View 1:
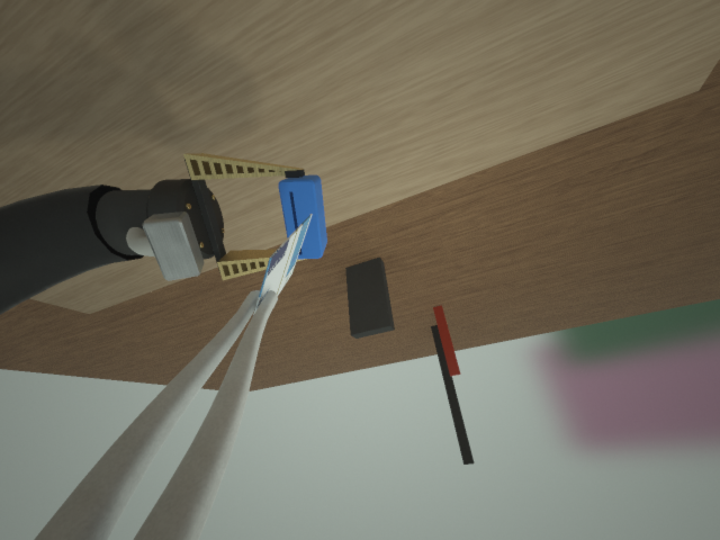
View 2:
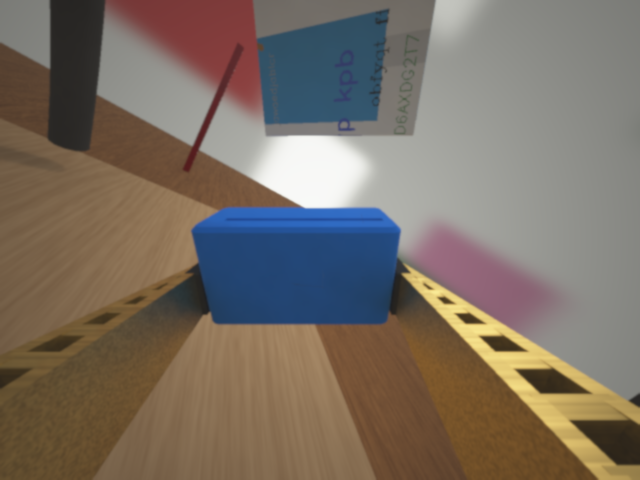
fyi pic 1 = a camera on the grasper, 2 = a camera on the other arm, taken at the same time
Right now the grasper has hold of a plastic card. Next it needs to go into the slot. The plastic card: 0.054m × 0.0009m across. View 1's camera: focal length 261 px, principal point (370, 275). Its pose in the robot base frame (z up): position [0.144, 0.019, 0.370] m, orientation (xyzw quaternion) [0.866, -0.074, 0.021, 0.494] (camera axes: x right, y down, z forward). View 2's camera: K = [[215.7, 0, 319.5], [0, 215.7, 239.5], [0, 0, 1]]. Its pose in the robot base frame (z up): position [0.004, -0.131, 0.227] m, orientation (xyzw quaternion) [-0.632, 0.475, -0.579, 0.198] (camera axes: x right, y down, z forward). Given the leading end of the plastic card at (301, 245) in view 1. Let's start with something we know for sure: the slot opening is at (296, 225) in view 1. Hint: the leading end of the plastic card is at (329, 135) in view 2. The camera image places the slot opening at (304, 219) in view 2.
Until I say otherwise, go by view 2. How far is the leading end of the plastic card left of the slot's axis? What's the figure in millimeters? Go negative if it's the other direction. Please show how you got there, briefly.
Tip at (329, 135), slot at (304, 219)
Gap along the axis ≈ 27.3 mm
Pushed straight in, it lands at (328, 213)
Its miss has a component of 24.4 px right
Scale that way ≈ 2.68 px/mm
Offset = 24.4 / 2.68 = 9.1 mm
=> -9.1

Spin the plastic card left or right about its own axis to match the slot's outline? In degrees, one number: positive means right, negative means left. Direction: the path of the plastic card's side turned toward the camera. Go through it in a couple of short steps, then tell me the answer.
Across its tip, its midline runs from (269, 136) to (408, 135)
Matched to the slot, that would run from (255, 135) to (403, 136)
So it's rolled about 25° left
=> 25

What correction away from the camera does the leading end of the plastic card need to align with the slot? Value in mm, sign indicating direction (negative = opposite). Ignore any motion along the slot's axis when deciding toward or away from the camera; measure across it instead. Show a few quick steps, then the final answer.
View 2: tip at (329, 135), slot at (304, 219)
View 1: tip at (301, 245), slot at (296, 225)
Let g be the gap along the axis, d the offset away from view 2's camera, and s the offset to the right in view 2
s ≈ 9.1 mm
In view 2 it looks 28.5 mm out along the axis: 0.96 g + 0.28 d - 0.02 s = 28.5
In view 1 it looks 9.5 mm out along the axis: 0.35 g - 0.67 d + 0.65 s = 9.5
Solving: g = 27.3 mm, d = 8.9 mm
=> -8.9

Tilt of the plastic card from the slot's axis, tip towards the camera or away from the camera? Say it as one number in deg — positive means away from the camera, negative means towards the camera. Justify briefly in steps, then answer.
If it were straight, the plastic card would be seen about 94° from end-on
It's seen about 91° from end-on
Its back end leans 94 - 91 = 3° towards the camera, so its tip points away from the camera
=> 3

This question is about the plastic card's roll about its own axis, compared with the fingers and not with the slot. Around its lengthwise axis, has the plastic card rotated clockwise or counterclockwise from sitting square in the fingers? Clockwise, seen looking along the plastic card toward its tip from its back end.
Clockwise

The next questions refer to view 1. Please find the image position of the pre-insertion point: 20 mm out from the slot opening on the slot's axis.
(290, 231)

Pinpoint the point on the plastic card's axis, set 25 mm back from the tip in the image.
(292, 257)

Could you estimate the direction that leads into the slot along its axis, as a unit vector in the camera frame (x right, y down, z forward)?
[-0.03, -0.44, 0.90]

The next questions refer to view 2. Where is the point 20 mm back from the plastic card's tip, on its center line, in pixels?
(331, 63)

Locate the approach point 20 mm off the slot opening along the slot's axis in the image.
(302, 159)

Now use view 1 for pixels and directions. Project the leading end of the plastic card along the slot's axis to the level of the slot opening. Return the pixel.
(307, 234)

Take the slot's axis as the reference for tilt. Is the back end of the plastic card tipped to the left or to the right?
left
